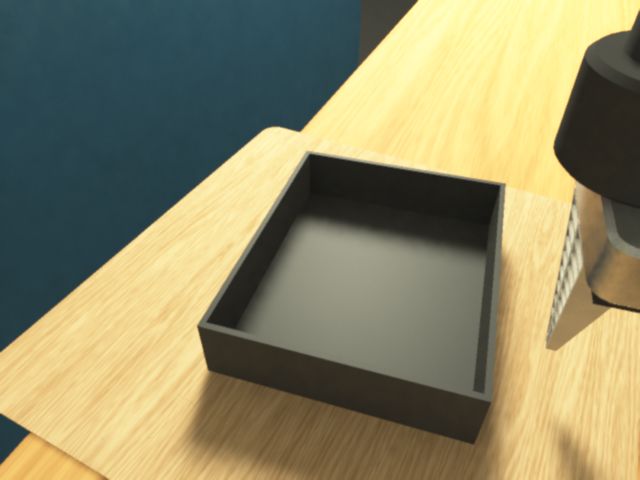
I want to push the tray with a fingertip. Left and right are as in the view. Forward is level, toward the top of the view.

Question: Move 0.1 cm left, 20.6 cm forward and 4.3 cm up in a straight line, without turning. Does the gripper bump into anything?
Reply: No.
